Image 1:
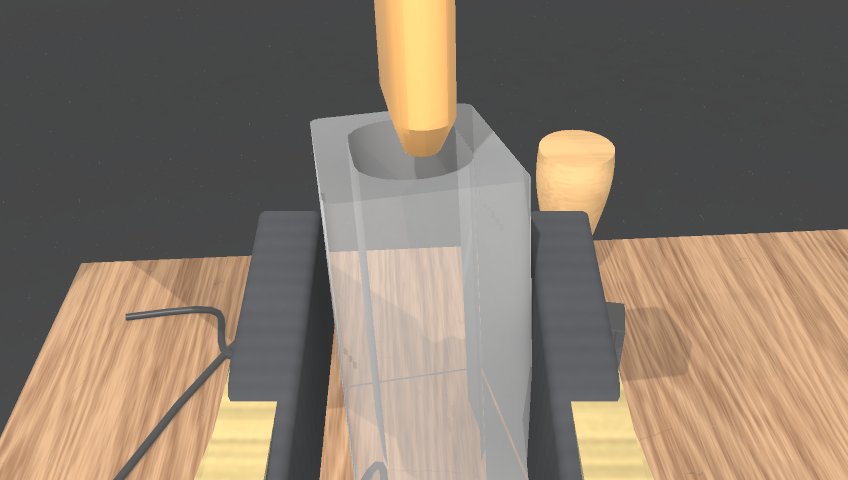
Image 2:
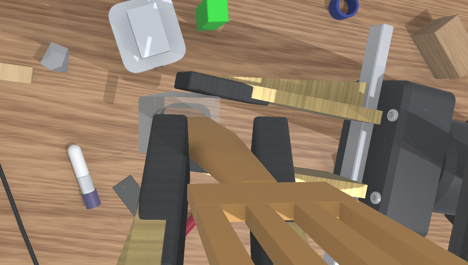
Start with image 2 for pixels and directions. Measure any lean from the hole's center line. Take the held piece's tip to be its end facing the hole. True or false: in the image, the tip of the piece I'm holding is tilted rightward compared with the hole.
False
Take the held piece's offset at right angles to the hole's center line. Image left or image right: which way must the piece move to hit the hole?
Image left
